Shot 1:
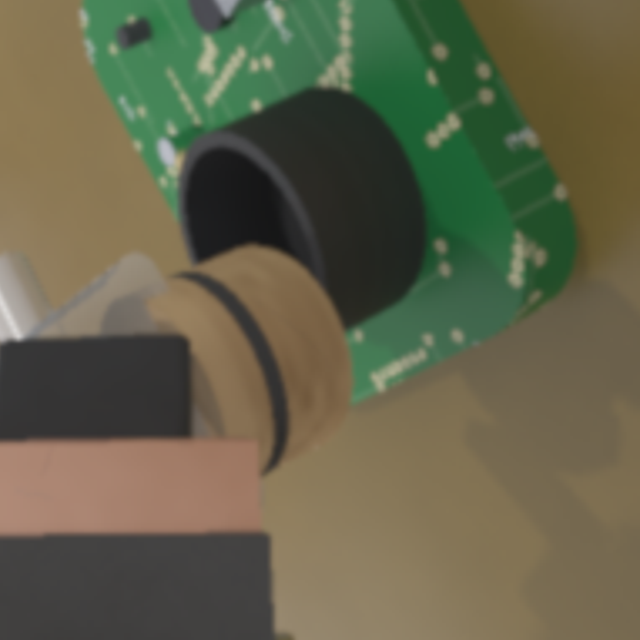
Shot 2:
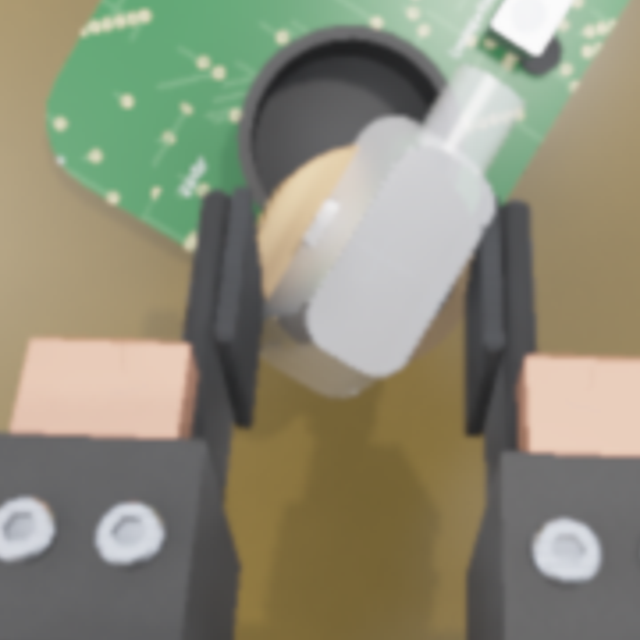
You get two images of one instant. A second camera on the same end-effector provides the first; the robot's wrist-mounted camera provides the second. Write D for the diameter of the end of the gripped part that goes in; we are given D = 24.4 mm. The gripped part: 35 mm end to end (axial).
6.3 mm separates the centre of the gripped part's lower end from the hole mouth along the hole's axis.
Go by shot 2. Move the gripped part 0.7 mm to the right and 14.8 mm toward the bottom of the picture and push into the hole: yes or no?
No. That move goes the wrong way. Tilt the gripped part's rear end 5 degrees to the left, pivoting on its leading end. Shift the gripped part 0.7 mm to the right and 14.8 mm toward the top of the picture. Then guide it straight in.
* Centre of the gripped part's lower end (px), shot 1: (282, 347)
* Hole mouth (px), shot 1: (246, 251)
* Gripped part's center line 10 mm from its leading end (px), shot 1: (213, 379)
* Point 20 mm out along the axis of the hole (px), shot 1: (112, 318)
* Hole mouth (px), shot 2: (351, 141)
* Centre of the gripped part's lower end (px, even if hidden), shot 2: (349, 256)
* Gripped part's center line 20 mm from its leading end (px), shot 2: (374, 259)
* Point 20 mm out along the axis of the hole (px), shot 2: (361, 125)
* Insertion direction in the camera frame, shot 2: [-0.06, -0.11, 0.99]
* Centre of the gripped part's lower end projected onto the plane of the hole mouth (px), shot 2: (346, 255)
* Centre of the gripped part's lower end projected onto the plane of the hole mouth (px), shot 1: (324, 324)
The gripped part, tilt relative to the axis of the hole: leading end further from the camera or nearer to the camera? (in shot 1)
Further
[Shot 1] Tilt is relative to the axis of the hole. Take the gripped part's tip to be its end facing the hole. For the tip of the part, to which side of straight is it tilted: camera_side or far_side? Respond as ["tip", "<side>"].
["tip", "far_side"]
